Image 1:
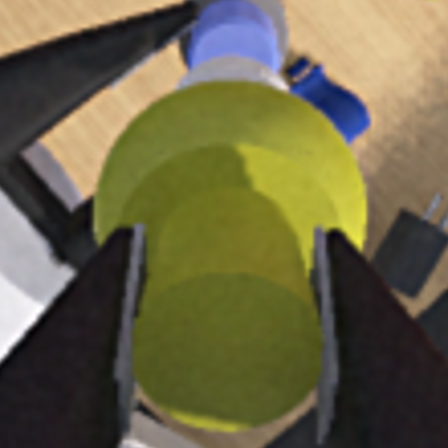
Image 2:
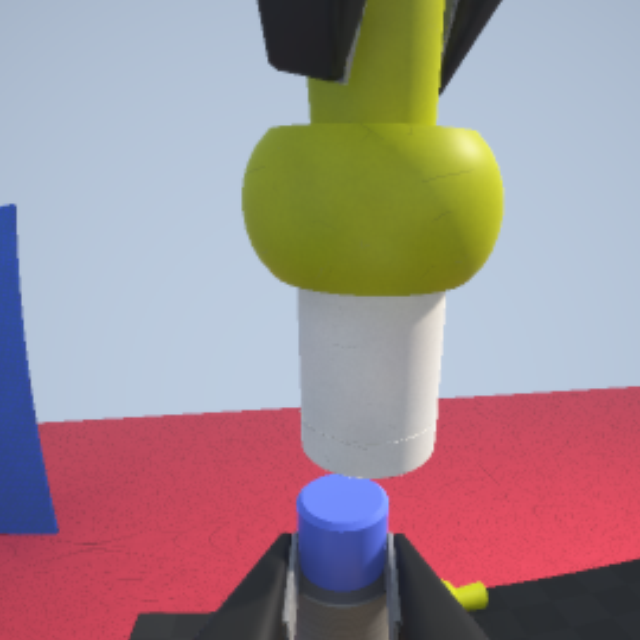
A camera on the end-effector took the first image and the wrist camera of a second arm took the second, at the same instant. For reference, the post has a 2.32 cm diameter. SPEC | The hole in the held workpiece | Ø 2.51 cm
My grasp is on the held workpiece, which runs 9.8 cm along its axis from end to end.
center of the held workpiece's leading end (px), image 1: (231, 115)
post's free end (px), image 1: (232, 63)
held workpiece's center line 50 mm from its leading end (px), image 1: (230, 207)
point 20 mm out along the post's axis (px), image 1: (232, 87)
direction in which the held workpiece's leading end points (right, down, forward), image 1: [0.03, -0.21, 0.98]
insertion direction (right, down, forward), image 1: [0.03, -0.21, 0.98]
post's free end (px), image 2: (342, 496)
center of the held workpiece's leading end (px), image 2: (367, 441)
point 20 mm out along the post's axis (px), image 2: (342, 427)
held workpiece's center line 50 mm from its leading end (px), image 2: (372, 211)
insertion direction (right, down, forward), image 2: [0.01, 0.89, 0.46]
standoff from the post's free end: 19.2 mm
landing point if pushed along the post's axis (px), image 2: (365, 508)
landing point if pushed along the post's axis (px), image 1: (231, 90)

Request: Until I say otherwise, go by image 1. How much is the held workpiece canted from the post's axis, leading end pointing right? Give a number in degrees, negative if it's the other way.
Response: 0

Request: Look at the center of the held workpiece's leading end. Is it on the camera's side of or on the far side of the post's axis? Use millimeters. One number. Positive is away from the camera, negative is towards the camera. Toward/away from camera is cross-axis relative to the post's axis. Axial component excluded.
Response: 7.3

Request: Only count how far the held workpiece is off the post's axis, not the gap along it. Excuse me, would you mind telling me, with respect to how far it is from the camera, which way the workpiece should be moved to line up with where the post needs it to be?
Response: Nearer the camera

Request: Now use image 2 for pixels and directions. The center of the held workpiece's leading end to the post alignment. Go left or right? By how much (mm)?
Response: left, 5.7 mm

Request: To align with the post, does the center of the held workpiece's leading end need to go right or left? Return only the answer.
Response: left
